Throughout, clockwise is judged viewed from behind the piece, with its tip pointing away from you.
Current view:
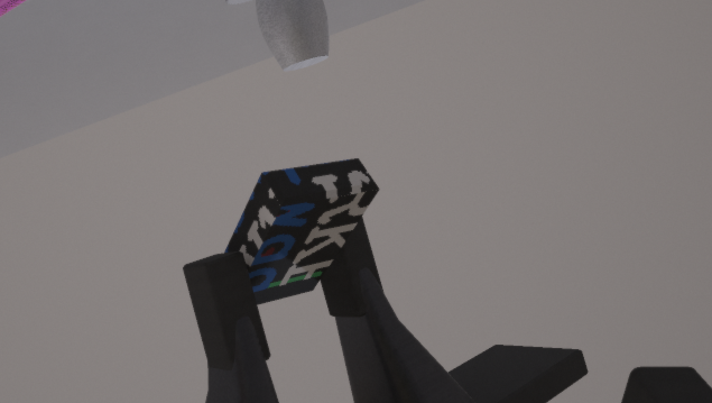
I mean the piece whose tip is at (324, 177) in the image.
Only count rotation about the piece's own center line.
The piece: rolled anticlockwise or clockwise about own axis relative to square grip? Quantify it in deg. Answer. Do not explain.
Anticlockwise, 7 degrees
